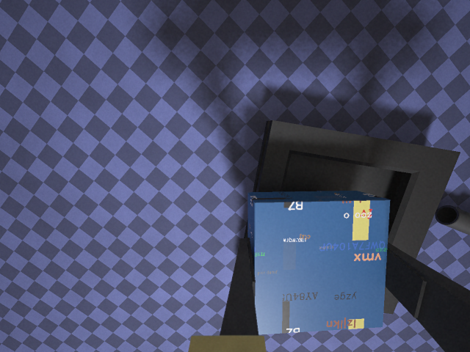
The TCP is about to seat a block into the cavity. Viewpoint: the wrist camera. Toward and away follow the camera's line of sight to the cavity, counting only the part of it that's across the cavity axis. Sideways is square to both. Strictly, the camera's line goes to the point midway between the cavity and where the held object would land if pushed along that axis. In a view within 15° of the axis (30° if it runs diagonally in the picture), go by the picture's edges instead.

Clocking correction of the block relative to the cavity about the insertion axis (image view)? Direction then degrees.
CW 9 deg
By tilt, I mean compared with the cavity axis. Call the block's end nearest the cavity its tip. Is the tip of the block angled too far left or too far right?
Too far left
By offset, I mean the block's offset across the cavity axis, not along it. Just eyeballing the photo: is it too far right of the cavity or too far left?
It's too far left.
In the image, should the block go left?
No
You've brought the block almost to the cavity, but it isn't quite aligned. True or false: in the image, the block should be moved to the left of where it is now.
False
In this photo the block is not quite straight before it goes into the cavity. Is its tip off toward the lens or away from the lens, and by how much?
Away from the lens, 4°
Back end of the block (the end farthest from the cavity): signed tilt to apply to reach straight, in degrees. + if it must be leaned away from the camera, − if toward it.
4°
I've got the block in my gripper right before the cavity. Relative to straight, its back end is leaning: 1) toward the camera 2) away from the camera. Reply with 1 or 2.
1
